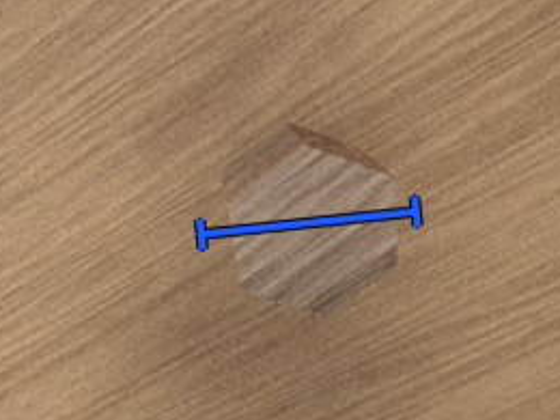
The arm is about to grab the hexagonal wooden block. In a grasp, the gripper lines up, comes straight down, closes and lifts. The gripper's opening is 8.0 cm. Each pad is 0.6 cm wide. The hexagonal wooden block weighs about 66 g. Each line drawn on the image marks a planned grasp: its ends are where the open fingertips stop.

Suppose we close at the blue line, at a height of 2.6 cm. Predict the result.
It's held firmly, and lifts cleanly.
